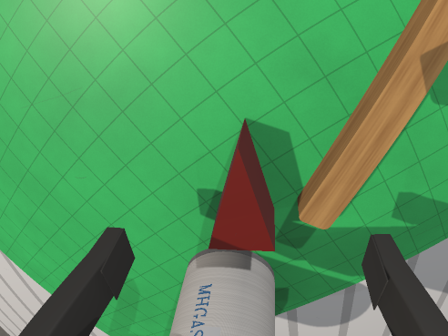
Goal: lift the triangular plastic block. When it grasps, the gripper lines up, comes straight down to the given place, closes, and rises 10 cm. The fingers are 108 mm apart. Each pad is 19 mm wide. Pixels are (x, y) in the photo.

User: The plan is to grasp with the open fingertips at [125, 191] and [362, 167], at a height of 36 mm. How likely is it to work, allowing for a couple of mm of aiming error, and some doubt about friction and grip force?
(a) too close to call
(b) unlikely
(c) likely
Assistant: a
